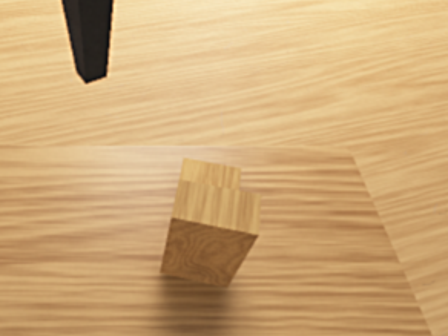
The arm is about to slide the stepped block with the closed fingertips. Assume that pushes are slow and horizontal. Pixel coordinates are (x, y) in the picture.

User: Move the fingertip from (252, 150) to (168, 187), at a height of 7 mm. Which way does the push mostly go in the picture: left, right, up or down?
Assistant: left

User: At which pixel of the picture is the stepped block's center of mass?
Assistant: (205, 227)

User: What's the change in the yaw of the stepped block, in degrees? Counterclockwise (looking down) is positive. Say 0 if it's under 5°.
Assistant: 32
